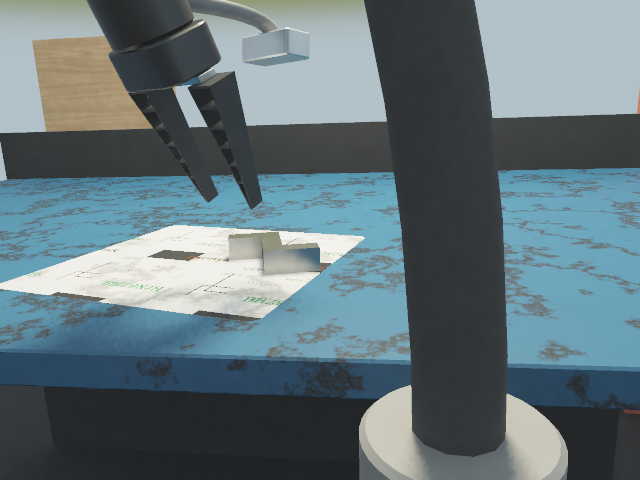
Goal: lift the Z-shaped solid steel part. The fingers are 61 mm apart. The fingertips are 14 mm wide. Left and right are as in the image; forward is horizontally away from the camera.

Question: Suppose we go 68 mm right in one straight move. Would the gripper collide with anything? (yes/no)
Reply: no
